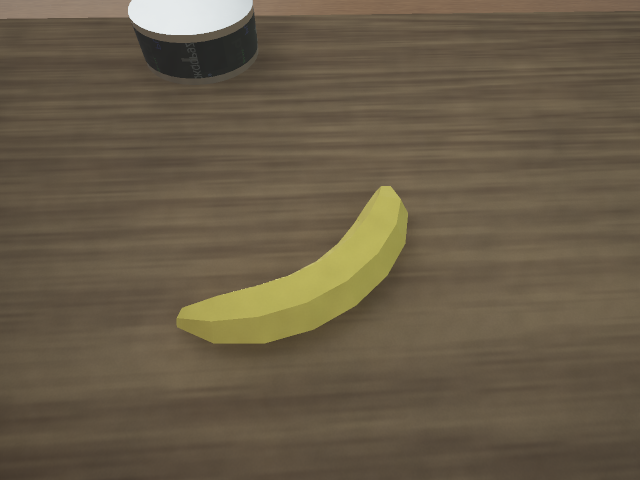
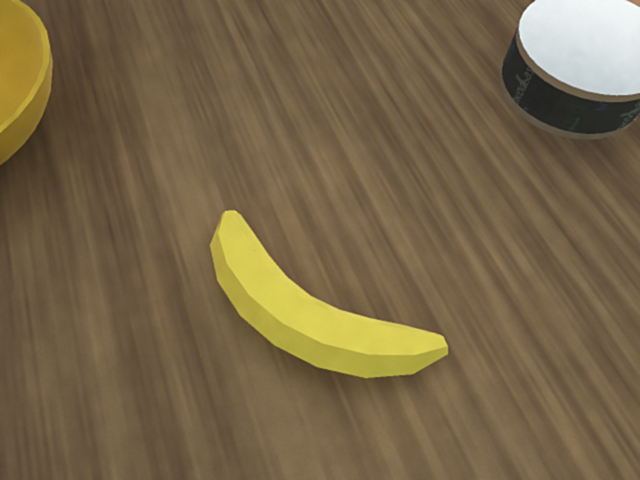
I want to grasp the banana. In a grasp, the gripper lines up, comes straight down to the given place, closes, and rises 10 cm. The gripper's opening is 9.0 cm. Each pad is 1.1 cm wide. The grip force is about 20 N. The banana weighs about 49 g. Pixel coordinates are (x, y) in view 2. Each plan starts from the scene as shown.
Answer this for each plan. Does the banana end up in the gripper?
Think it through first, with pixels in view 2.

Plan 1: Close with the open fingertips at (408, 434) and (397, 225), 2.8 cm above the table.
Way in: clear.
Between the pads: nothing. They close 0.6 cm short of it.
Answer: No

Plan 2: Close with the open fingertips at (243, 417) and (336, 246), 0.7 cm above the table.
Way in: clear.
The fingers overlap it by 1.7 cm from their tips.
Width at the pads: 2.8 cm
Once gripped, the pads press on it about 5° from head-on.
Weight: about 49 g
Center of mass: (302, 307), 0.7 cm horizontally from the middle of where it's gripped
The pads can hold that.
Answer: Yes

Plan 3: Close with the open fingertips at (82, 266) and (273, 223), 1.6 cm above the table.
Way in: clear.
The fingers overlap it by 0.5 cm from their tips.
They meet a corner or a slope.
That's too steep for friction to hold.
Answer: No

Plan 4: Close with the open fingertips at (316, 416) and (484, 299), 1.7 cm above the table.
Way in: clear.
The fingers overlap it by 0.5 cm from their tips.
They meet a corner or a slope.
That's too steep for friction to hold.
Answer: No

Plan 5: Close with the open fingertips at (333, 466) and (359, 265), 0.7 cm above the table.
Way in: clear.
The fingers overlap it by 1.7 cm from their tips.
Width at the pads: 2.8 cm
Once gripped, the pads press on it about 10° from head-on.
Weight: about 49 g
Center of mass: (302, 307), 2.6 cm horizontally from the middle of where it's gripped
The pads can hold that.
Answer: Yes

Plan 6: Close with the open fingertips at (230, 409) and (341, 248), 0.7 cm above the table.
Way in: clear.
The fingers overlap it by 1.7 cm from their tips.
Width at the pads: 2.8 cm
Once gripped, the pads press on it head-on.
Weight: about 49 g
Center of mass: (302, 307), 0.8 cm horizontally from the middle of where it's gripped
The pads can hold that.
Answer: Yes
